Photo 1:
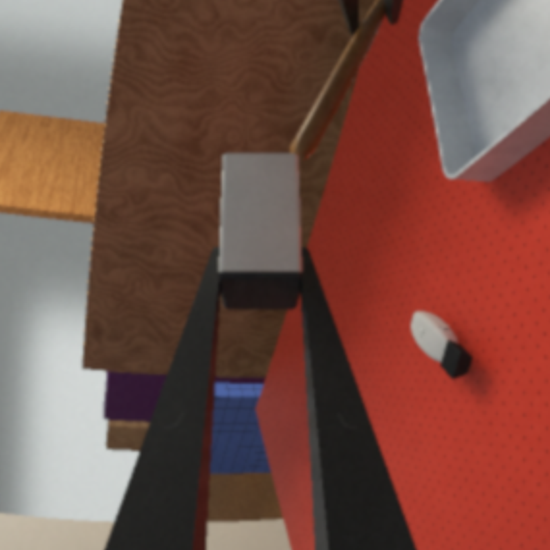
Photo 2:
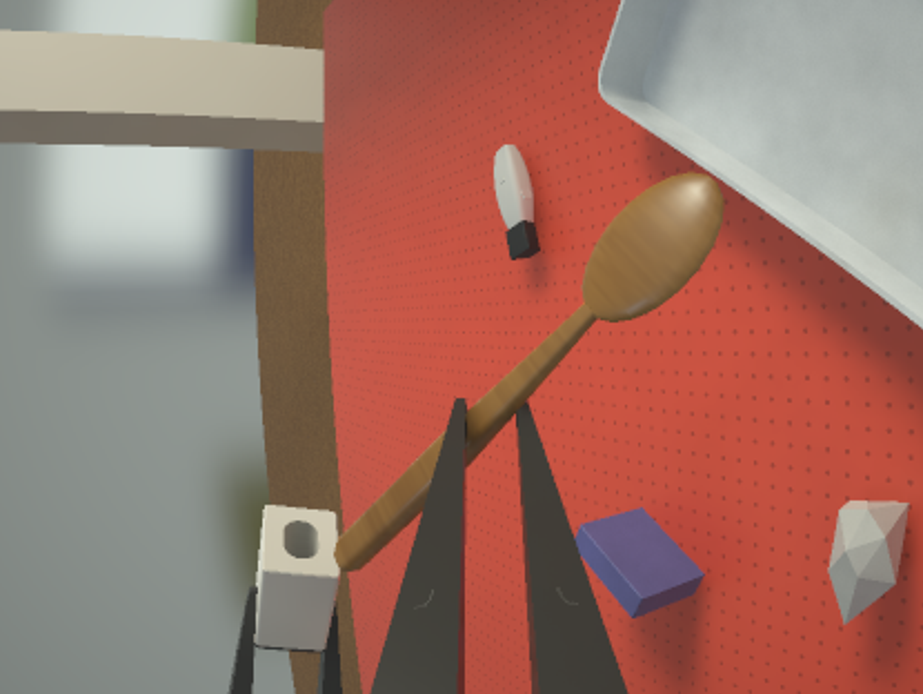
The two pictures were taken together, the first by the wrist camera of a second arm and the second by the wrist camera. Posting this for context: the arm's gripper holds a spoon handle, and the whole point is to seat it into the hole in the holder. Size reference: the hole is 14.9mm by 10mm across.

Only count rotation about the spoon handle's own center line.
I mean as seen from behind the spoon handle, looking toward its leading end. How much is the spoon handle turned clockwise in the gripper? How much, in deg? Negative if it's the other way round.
-34
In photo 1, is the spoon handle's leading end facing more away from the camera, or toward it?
Toward
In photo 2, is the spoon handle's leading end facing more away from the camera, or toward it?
Away
